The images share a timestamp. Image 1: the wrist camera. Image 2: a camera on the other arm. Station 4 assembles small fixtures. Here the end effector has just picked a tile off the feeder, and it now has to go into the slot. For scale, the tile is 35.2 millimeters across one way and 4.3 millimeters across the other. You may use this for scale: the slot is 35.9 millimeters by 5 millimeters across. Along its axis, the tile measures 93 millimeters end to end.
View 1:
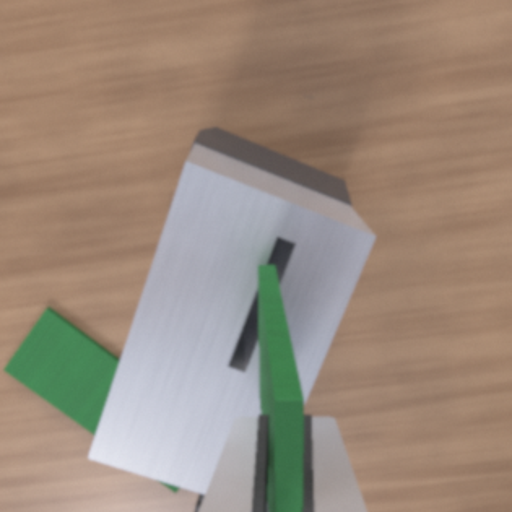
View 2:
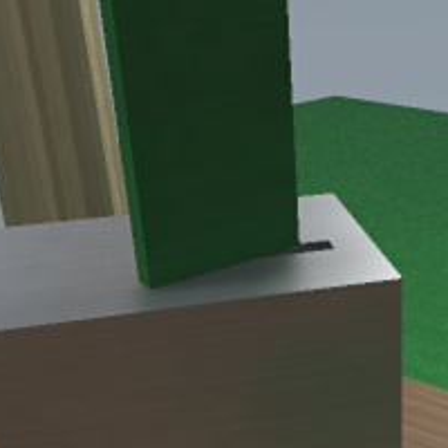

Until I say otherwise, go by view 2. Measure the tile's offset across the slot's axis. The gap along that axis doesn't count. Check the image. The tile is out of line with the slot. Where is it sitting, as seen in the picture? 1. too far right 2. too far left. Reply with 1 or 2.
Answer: 2
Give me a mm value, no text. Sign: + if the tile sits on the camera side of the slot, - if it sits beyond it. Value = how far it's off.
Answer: 5
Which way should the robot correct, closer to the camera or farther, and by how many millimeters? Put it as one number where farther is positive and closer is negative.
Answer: +5 mm
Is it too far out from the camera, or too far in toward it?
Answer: Too far in toward the camera, 5 mm.
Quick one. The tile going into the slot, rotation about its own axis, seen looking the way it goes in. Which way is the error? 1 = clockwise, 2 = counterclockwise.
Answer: 2
